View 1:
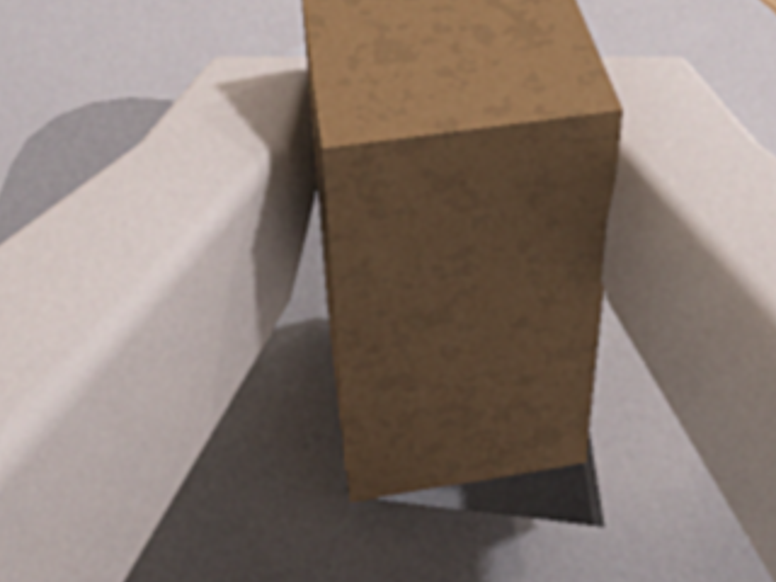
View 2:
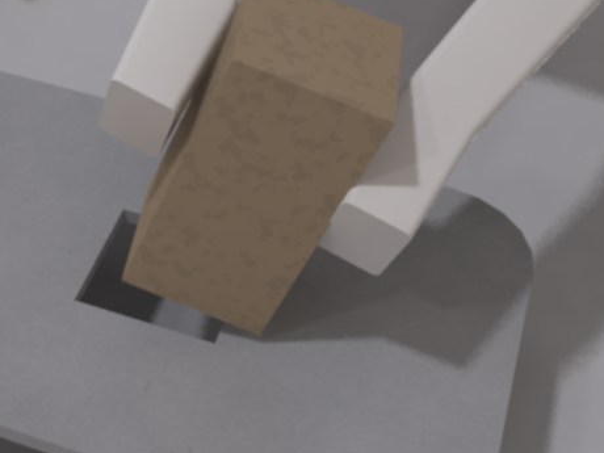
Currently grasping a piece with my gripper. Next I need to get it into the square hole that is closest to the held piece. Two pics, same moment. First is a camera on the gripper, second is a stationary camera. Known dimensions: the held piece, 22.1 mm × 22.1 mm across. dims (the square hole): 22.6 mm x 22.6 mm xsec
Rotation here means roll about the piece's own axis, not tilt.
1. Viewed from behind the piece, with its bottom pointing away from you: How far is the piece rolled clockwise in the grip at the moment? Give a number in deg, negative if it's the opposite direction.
-10
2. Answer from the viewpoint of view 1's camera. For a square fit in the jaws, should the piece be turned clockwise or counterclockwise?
clockwise
